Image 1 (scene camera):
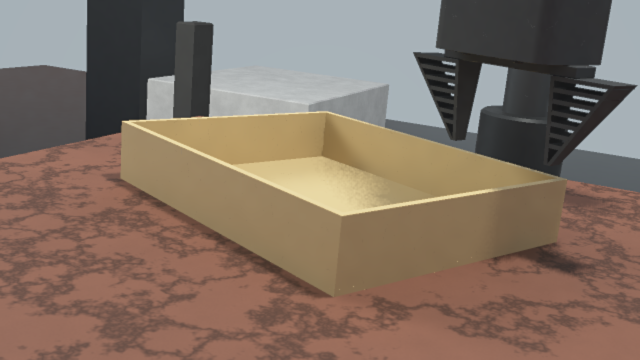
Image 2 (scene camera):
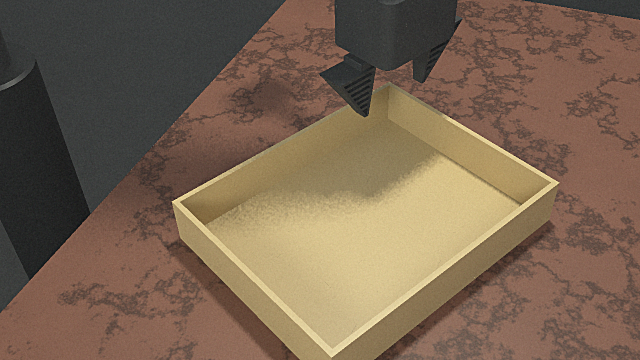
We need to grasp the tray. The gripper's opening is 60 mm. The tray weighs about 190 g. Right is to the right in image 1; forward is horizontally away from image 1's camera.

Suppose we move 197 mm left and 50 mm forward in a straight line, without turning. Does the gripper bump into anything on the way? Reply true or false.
false
